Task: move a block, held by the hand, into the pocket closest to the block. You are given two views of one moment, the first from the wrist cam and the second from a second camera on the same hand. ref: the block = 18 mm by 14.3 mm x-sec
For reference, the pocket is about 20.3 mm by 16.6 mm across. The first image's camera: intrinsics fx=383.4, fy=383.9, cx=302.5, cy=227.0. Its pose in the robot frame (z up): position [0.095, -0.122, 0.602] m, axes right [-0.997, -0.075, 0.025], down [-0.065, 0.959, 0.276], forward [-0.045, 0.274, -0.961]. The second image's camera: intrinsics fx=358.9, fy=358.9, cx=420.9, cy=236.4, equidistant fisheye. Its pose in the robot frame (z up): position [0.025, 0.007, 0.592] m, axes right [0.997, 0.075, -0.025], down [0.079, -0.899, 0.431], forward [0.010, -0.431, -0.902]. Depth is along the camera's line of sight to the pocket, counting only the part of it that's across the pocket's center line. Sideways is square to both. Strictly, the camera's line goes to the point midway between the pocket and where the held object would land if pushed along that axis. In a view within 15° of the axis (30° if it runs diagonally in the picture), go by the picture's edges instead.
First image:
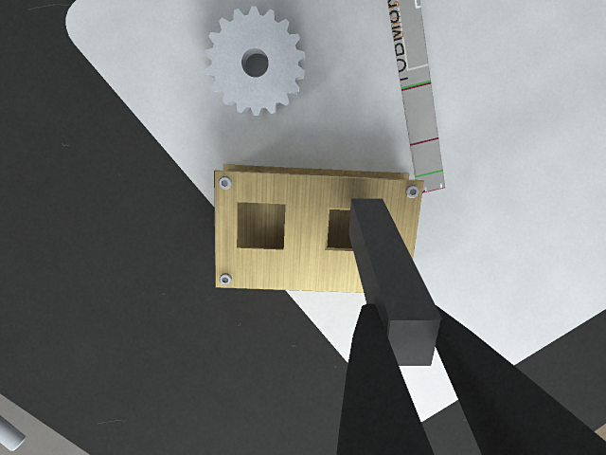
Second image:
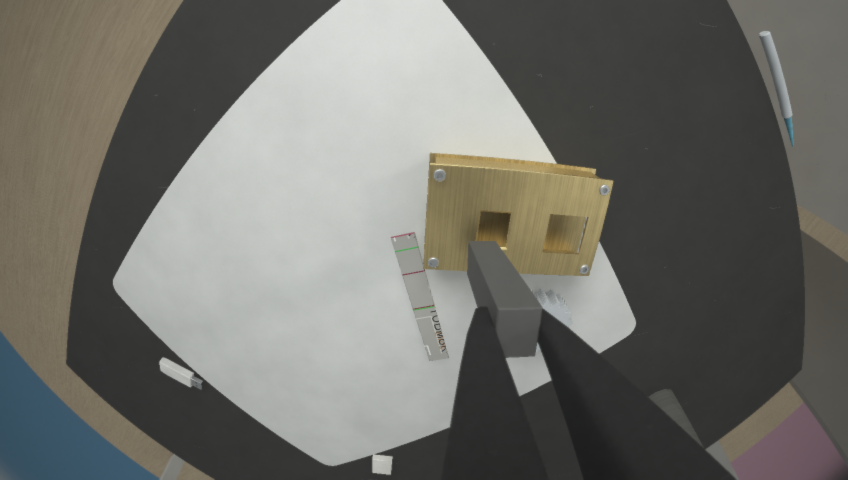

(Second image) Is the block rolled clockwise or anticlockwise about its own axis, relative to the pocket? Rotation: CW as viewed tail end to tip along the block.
anticlockwise

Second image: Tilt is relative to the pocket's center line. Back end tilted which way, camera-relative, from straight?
Toward the camera.

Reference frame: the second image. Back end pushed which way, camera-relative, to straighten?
Away from the camera.

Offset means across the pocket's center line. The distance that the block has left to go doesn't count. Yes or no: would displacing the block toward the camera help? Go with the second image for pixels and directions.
Yes

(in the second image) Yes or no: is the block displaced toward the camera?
No

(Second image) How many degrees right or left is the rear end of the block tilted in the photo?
5° right.

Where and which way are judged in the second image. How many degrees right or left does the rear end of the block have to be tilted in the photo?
5° left.

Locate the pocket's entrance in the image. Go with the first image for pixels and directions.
[344, 230]

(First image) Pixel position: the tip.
[365, 215]

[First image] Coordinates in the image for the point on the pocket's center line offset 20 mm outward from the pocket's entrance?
[350, 242]

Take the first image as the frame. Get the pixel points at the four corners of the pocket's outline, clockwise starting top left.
[329, 209], [362, 211], [359, 249], [326, 248]

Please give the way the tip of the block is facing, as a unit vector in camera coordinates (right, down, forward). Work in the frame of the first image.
[-0.02, -0.47, 0.89]

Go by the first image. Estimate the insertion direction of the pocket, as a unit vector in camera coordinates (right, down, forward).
[-0.03, -0.28, 0.96]

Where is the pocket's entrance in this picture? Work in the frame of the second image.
[493, 230]

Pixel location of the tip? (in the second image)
[481, 257]

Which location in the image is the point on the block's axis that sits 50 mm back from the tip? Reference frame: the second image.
[499, 295]

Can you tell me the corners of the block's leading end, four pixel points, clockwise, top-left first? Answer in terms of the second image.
[469, 241], [494, 241], [492, 272], [467, 273]

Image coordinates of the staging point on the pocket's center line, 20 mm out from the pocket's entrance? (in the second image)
[500, 247]

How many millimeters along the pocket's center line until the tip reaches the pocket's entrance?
11.9 mm

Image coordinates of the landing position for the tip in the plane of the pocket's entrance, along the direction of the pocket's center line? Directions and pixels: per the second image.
[478, 247]

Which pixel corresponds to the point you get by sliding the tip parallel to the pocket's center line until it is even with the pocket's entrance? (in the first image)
[360, 210]
